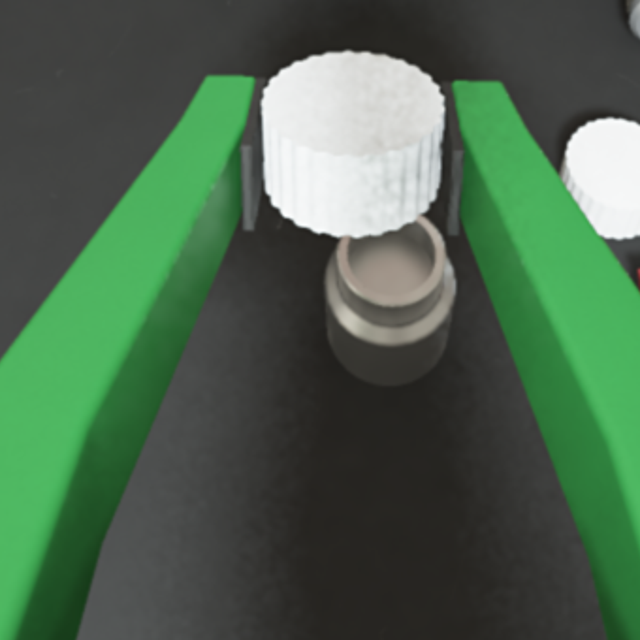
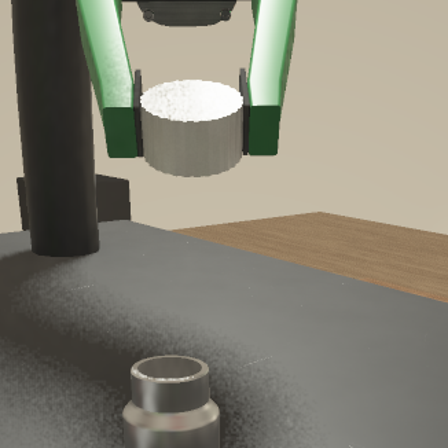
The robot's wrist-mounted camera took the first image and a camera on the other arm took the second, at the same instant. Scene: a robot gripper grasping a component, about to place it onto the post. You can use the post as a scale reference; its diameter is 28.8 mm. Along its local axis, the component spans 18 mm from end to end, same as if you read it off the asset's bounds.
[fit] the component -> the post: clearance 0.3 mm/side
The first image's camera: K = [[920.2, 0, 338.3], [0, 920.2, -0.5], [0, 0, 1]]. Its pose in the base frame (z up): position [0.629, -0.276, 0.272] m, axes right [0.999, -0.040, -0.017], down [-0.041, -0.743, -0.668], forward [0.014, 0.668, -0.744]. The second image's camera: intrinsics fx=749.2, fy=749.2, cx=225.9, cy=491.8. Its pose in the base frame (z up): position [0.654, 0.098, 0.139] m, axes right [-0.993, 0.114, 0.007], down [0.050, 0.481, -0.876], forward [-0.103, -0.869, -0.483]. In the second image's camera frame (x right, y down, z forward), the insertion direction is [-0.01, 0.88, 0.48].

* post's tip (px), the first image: (391, 252)
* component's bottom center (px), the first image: (351, 175)
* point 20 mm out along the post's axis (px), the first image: (393, 215)
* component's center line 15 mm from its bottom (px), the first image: (352, 112)
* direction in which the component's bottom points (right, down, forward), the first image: [0.00, 0.88, 0.48]
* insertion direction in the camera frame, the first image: [0.02, 0.67, 0.74]
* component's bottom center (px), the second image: (192, 154)
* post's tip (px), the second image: (169, 367)
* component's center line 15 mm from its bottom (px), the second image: (191, 108)
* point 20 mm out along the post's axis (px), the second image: (168, 313)
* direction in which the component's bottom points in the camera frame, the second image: [-0.01, 0.66, 0.75]
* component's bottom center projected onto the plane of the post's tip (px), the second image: (195, 350)
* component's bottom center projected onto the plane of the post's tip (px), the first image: (353, 321)
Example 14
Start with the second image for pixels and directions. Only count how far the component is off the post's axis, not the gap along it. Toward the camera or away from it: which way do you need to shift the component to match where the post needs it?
Toward
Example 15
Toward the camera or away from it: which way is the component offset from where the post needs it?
Away
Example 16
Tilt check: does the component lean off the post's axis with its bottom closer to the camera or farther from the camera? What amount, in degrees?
farther, 20°
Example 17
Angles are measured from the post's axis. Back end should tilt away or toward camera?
away
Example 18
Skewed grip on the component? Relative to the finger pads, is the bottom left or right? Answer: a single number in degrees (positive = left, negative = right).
0
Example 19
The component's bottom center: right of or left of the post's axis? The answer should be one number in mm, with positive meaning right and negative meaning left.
10
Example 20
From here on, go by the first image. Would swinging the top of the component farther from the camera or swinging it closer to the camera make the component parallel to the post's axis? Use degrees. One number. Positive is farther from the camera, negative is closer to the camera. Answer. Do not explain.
-20
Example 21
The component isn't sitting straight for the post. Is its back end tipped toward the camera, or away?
Away
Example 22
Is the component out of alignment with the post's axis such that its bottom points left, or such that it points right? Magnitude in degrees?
0°
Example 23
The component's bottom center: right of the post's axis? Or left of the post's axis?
left
